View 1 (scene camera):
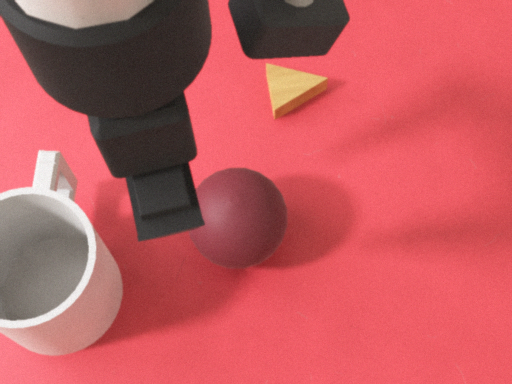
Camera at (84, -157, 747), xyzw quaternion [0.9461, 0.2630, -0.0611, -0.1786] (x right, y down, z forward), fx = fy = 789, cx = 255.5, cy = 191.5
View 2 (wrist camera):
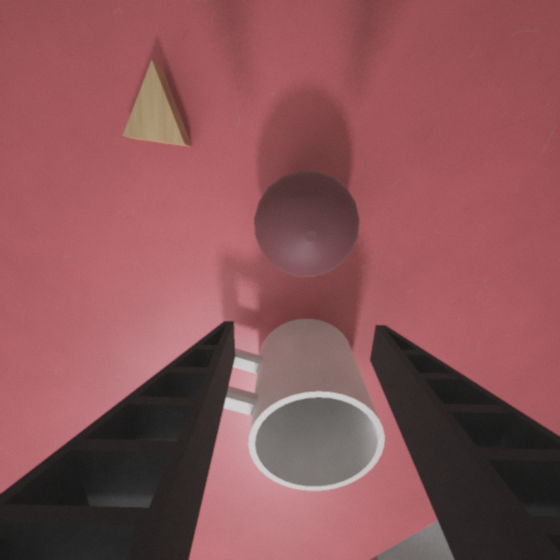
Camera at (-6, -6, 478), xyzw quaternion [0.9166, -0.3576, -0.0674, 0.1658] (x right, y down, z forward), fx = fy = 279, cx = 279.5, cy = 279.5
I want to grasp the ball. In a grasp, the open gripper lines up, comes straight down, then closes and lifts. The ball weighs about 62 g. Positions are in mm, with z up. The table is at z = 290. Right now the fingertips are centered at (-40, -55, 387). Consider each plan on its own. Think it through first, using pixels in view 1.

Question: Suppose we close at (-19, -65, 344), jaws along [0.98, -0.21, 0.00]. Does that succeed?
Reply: Open fingertips: (164, 212) and (233, 274)
Their height above the table: 54 mm
Way in: clear.
Between the pads: nothing. They close 6 mm short of it.
Answer: No.

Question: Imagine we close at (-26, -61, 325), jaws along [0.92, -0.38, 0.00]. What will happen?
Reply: Open fingertips: (169, 205) and (221, 276)
Their height above the table: 35 mm
Way in: clear.
The fingers overlap it by 15 mm from their tips.
They meet a corner or a slope.
That's too steep for friction to hold.
Answer: It slips out as the fingers close.
